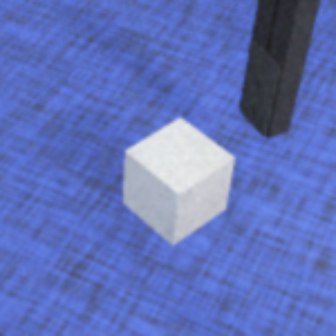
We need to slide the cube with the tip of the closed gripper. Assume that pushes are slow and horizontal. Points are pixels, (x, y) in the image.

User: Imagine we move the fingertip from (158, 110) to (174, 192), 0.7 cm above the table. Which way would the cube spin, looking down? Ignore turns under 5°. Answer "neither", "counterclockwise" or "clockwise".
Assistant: clockwise
